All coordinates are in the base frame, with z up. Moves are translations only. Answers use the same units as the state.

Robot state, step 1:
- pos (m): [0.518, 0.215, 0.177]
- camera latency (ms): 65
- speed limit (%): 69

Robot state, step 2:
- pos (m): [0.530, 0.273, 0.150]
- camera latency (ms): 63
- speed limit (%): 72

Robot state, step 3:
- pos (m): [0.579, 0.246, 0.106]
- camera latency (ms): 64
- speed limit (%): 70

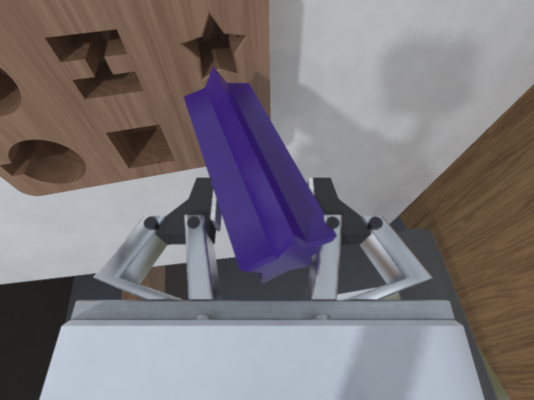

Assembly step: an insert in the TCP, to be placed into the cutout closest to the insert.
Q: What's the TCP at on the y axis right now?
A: 0.246 m
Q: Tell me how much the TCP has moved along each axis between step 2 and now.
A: [0.049, -0.027, -0.044]
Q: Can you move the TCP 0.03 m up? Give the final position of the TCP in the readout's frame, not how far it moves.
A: [0.579, 0.246, 0.136]
